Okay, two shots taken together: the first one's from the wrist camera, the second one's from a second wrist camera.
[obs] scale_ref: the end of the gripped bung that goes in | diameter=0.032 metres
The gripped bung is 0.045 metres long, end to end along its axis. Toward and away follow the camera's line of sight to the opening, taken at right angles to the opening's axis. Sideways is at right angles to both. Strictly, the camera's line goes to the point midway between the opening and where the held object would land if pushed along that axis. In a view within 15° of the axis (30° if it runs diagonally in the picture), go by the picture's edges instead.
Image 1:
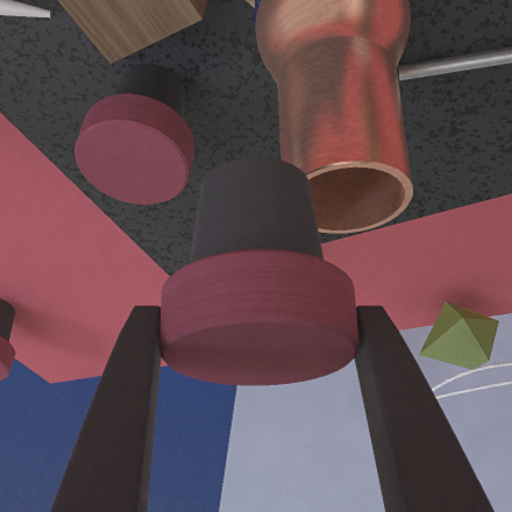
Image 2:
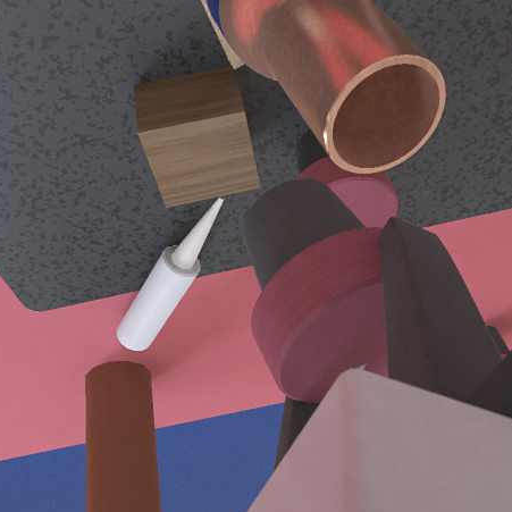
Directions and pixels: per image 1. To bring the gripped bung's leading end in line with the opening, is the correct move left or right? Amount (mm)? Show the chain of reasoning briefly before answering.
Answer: Leading end at (254, 189), opening at (347, 201)
Gap along the axis ≈ 12.3 mm
Pushed straight in, it lands at (254, 149)
Its miss has a component of 89.7 px left
Scale that way ≈ 3.69 px/mm
Offset = 89.7 / 3.69 = 24.3 mm
Answer: 24.3 mm right

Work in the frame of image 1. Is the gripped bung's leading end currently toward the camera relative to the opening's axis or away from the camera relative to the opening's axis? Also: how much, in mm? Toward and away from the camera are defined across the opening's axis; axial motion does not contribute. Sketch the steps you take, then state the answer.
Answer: Image 1: leading end at (254, 189), opening at (347, 201)
Image 2: leading end at (290, 219), opening at (386, 119)
Let g be the gap along the axis, d the offset away from image 1's camera, and s the offset to the right in image 1
s ≈ -24.3 mm
In image 1 it looks -5.5 mm out along the axis: 0.84 g + 0.54 d + 0.04 s = -5.5
In image 2 it looks -35.9 mm across the axis (right is positive): 0.59 d + 0.81 s = -35.9
Solving: g = 12.3 mm, d = -27.5 mm
Answer: 27.5 mm toward

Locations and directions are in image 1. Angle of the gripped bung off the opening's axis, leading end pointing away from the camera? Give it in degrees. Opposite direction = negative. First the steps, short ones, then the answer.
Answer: If it were straight, the gripped bung would be seen about 56° from end-on
It's seen about 57° from end-on
Its tail end leans 57 - 56 = 1° away from the camera, so its leading end points toward the camera
Answer: -1
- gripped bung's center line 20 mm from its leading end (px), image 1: (256, 260)
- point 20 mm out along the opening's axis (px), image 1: (352, 262)
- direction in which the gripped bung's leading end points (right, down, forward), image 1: [0.00, -0.92, 0.39]
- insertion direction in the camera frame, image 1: [0.00, -0.91, 0.41]
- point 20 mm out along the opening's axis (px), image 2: (422, 162)
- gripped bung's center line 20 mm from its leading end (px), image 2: (321, 271)
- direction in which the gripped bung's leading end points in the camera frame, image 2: [-0.42, -0.72, 0.56]
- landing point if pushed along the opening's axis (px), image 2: (273, 191)

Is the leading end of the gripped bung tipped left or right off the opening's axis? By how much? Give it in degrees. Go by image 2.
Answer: 1 deg left

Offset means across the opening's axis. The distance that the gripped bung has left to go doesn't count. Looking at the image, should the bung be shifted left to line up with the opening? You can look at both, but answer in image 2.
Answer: No
